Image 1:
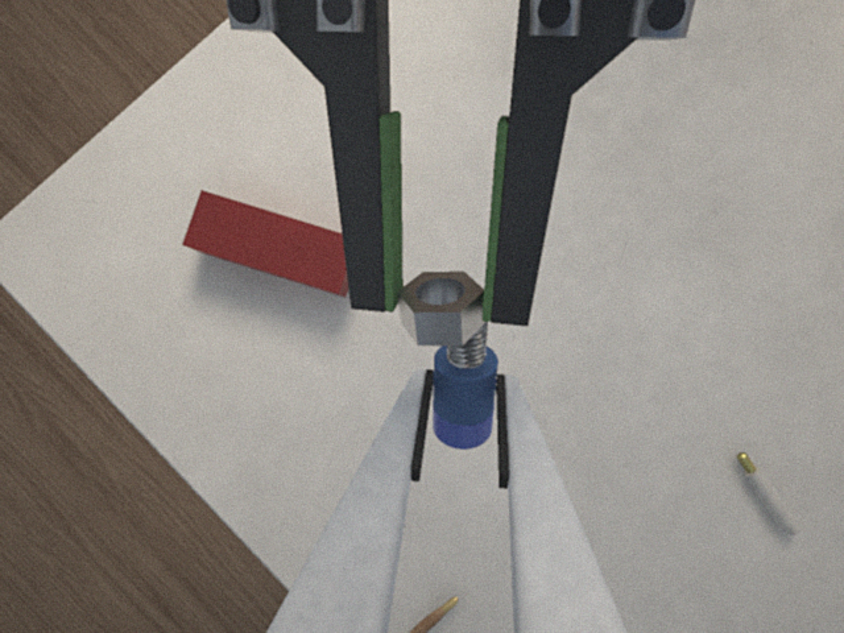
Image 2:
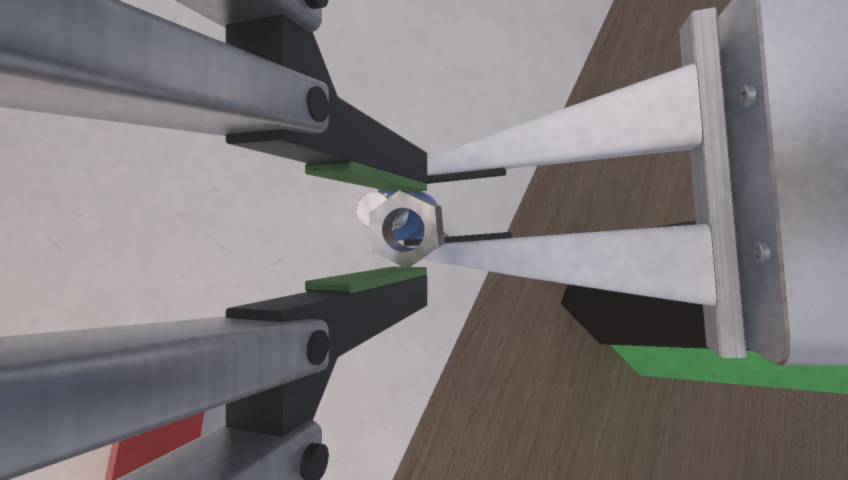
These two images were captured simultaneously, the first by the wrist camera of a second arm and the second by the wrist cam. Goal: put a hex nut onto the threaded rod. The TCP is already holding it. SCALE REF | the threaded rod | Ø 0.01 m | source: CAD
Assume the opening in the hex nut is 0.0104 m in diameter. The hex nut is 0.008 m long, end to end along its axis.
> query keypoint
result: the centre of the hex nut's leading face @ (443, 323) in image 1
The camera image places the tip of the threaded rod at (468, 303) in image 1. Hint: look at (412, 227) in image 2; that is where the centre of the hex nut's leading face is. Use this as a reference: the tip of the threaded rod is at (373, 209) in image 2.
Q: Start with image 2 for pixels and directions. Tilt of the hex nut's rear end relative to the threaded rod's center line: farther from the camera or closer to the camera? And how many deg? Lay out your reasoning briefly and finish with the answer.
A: Leading end at (412, 227)
10 mm back along its center line: (401, 230)
If it were straight, that would be at (400, 226)
The difference has a component of 1.6 px closer to the camera
At about 4.16 px/mm, that's 1.6 / 4.16 = 0.4 mm
Its rear end leans asin(0.4 / 10) = 2° that way, so its leading end points farther from the camera
So: 2° closer
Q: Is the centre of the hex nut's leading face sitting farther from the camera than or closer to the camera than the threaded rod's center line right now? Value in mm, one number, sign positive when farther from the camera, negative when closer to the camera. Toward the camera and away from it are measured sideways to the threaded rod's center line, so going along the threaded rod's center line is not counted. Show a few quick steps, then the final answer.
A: Image 2: leading end at (412, 227), threaded rod at (373, 209)
Image 1: leading end at (443, 323), threaded rod at (468, 303)
Let g be the gap along the axis, d the offset away from image 2's camera, and s the offset downward in image 2
s ≈ 3.5 mm
In image 2 it looks -10.1 mm out along the axis: 0.35 g + 0.93 d - 0.04 s = -10.1
In image 1 it looks -4.7 mm out along the axis: 0.85 g + 0.53 d + 0.09 s = -4.7
Solving: g = 1.0 mm, d = -11.1 mm
So: -11.1
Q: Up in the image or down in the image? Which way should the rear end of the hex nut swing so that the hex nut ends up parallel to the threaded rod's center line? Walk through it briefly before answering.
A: Leading end at (412, 227)
10 mm back along its center line: (401, 230)
If it were straight, that would be at (400, 226)
The difference has a component of 3.3 px down in the image
At about 4.35 px/mm, that's 3.3 / 4.35 = 0.8 mm
Its rear end leans asin(0.8 / 10) = 5° that way, so its leading end points up in the image
So: up
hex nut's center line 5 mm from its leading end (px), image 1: (441, 304)
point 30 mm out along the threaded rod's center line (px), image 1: (475, 177)
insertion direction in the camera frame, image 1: [-0.01, 0.83, 0.56]
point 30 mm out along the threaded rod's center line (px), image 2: (319, 202)
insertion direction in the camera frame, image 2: [0.25, 0.00, 0.97]
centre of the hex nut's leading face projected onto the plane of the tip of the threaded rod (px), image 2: (412, 227)
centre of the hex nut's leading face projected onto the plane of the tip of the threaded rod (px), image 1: (443, 327)
